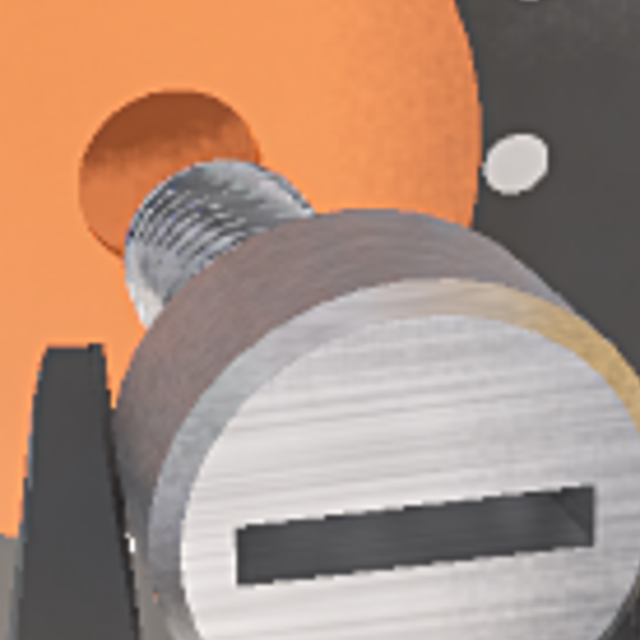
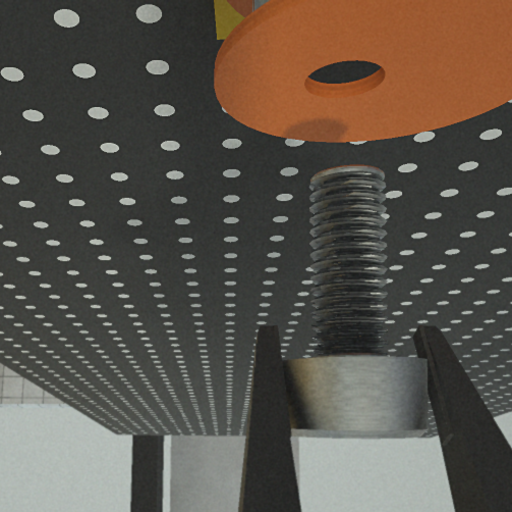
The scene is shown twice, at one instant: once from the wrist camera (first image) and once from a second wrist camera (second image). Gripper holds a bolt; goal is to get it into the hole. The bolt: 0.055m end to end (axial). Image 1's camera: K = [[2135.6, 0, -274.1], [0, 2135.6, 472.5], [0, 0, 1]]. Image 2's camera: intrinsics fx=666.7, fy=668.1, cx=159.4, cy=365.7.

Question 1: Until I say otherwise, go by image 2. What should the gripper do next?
It's lined up and straight, so push it straight in.
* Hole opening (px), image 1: [170, 181]
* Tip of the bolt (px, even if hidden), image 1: [216, 248]
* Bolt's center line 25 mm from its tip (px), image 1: [289, 355]
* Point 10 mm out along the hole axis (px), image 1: [192, 212]
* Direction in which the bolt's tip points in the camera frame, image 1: [0.00, -0.40, 0.92]
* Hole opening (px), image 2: [344, 80]
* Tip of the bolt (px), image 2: [346, 176]
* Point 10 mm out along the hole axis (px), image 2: [345, 125]
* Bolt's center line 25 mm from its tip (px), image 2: [348, 292]
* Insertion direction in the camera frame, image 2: [0.00, -1.00, 0.05]
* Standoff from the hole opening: 21 mm
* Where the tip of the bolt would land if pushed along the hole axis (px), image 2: [345, 80]
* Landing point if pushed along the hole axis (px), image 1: [167, 179]
